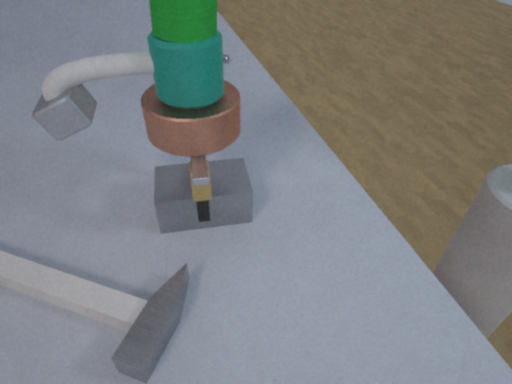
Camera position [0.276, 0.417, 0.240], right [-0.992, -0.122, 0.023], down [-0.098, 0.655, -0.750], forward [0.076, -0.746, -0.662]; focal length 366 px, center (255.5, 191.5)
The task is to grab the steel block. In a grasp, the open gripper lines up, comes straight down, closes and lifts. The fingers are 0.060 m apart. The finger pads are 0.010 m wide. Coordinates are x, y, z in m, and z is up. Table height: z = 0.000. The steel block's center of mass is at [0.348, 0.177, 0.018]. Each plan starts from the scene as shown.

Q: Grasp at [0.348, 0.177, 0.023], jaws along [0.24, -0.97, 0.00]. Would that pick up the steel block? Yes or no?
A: Yes

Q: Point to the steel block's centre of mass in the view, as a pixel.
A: [203, 194]

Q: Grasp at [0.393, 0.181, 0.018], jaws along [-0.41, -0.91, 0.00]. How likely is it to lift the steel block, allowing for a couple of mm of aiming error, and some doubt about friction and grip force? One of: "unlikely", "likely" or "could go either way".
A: unlikely

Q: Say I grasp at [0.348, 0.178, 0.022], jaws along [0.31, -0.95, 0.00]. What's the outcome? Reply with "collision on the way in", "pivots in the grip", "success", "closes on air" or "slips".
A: success

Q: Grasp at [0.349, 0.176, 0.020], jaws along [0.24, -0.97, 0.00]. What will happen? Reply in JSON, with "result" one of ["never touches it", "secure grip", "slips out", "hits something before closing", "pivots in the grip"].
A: {"result": "secure grip"}

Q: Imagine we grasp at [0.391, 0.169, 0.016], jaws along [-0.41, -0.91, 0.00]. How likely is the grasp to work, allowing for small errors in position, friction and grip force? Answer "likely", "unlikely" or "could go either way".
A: unlikely

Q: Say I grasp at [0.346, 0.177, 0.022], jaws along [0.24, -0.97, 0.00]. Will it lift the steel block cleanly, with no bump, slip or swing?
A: Yes

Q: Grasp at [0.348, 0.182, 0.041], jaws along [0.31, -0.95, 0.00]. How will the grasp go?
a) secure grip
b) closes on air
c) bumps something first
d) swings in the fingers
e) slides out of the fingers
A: b

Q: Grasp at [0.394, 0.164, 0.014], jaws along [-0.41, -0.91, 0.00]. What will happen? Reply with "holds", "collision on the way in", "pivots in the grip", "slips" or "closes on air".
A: slips

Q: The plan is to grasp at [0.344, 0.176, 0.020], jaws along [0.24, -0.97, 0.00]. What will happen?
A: It's held firmly, and lifts cleanly.

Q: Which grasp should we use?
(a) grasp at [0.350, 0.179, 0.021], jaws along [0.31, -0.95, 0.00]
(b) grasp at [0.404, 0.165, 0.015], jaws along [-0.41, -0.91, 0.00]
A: (a)
